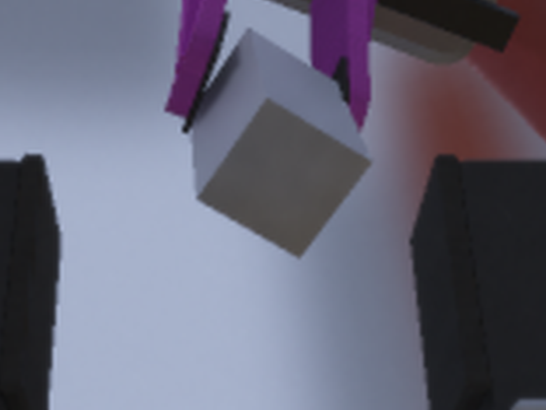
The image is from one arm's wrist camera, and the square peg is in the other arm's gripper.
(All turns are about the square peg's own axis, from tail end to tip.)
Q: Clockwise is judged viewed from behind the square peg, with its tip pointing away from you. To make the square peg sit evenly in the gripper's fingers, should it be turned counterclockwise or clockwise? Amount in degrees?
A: Clockwise, 12°
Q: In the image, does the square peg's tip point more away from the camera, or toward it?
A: Toward
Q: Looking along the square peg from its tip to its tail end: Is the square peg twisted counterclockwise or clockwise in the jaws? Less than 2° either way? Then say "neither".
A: Clockwise
